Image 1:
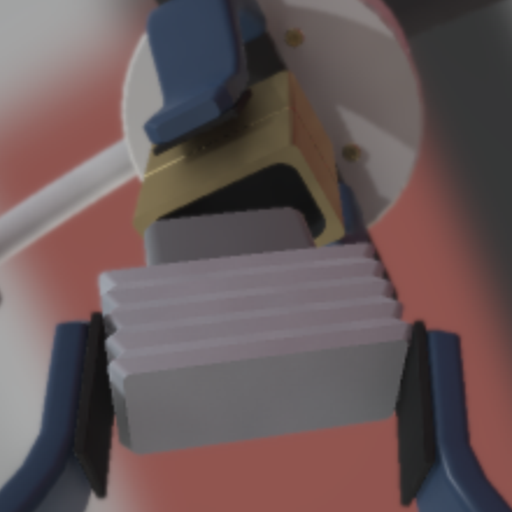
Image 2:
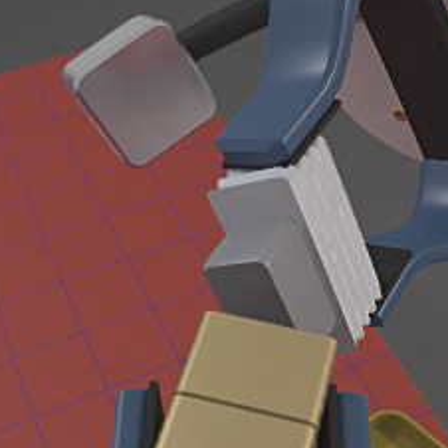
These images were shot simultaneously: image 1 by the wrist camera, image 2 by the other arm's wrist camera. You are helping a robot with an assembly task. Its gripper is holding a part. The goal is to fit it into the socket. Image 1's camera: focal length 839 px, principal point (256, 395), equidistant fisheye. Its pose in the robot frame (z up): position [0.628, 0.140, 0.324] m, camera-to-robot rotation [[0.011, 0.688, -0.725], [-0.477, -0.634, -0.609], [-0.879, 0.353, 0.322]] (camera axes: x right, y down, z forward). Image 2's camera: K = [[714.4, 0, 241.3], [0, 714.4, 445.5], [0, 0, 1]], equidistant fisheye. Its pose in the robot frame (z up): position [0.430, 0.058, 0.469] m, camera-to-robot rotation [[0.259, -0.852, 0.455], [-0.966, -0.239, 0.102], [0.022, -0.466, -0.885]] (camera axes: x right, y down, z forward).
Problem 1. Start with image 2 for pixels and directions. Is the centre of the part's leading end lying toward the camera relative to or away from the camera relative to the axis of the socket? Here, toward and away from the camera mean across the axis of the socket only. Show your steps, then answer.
Image 2: leading end at (258, 319), socket at (266, 380)
Image 1: leading end at (223, 246), socket at (238, 227)
Let g be the gap along the axis, d the offset away from image 2's camera, and s the offset to the right in image 2
s ≈ -4.7 mm
In image 2 it looks 10.5 mm out along the axis: 0.85 g - 0.52 d - 0.01 s = 10.5
In image 1 it looks -2.4 mm across the axis (right is positive): 0.78 d + 0.63 s = -2.4
Solving: g = 12.7 mm, d = 0.7 mm
So: Away
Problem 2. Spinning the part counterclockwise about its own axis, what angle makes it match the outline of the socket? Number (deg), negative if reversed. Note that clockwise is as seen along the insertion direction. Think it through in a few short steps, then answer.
Across its leading end, its midline runs from (231, 264) to (282, 369)
Matched to the socket, that would run from (263, 268) to (253, 364)
So it's rolled about 29° clockwise
So: 29
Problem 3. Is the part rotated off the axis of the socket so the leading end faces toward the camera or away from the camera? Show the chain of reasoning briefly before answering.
Leading end at (258, 319)
30 mm back along its center line: (312, 232)
If it were straight, that would be at (293, 210)
The difference has a component of 13.4 px away from the camera
At about 3.26 px/mm, that's 13.4 / 3.26 = 4.1 mm
Its rear end leans asin(4.1 / 30) = 8° that way, so its leading end points toward the camera
So: Toward
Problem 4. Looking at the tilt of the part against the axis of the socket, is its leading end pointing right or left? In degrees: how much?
Left, 10°
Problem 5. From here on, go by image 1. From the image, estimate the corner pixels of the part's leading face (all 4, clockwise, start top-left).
(146, 221), (298, 206), (294, 270), (151, 286)
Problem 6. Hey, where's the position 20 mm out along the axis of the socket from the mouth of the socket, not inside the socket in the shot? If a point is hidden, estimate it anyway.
(235, 293)
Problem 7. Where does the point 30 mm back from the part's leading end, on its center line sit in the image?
(260, 372)
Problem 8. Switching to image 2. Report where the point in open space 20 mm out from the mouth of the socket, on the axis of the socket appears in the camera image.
(292, 294)
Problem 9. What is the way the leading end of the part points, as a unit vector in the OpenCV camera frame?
[-0.40, 0.74, -0.55]
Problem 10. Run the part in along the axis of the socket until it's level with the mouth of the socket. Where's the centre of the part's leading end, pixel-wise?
(240, 375)
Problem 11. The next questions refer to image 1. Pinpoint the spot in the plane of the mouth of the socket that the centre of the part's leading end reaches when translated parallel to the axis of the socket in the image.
(226, 207)
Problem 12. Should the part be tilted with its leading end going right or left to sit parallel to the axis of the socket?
Right
